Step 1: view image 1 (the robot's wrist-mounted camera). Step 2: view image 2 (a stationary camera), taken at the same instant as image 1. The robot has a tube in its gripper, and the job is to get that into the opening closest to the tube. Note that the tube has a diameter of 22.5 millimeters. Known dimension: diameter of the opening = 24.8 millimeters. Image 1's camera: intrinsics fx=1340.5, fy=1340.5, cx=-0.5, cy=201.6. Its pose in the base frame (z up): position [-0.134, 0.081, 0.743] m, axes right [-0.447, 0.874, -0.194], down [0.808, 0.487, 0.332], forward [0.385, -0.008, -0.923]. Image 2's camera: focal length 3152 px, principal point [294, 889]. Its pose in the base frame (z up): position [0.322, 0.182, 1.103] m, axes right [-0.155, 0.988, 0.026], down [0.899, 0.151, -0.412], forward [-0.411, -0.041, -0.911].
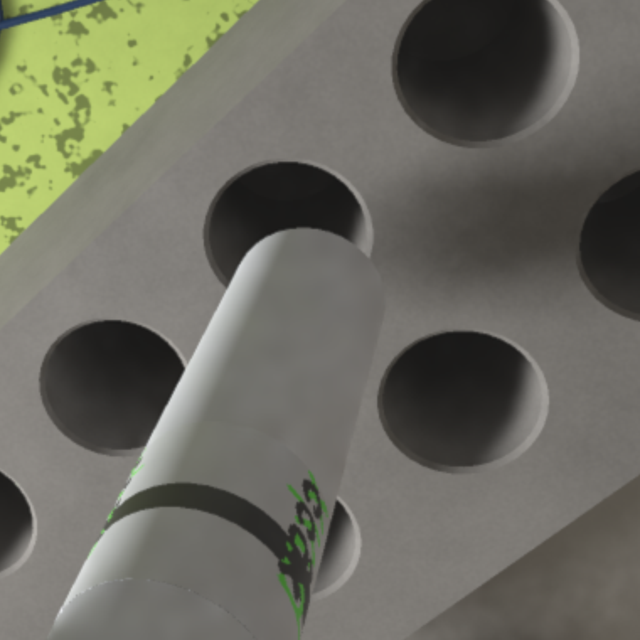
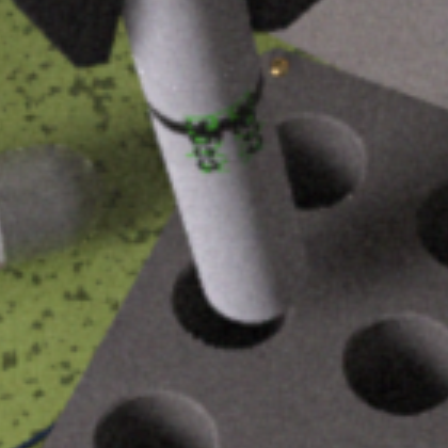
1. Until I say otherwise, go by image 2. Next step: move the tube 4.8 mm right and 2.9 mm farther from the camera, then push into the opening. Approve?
Not yet. That move goes the wrong way. Swing the tube's rear end 9 degrees right and 5 degrees farther from the camera, pivoting on its tip. Shift the tube 4.8 mm left and 2.9 mm farther from the camera. Then guide it straight in.
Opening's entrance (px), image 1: [287, 237]
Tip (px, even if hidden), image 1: [309, 294]
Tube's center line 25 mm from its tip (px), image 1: [280, 371]
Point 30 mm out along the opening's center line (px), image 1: [287, 314]
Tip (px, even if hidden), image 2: [256, 276]
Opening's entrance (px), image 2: [233, 298]
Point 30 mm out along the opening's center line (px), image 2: [234, 213]
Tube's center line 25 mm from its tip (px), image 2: [239, 214]
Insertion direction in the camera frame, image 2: [-0.03, 0.41, 0.91]
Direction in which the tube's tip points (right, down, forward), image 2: [0.13, 0.32, 0.94]
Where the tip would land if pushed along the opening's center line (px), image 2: [255, 310]
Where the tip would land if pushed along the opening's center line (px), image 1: [308, 263]
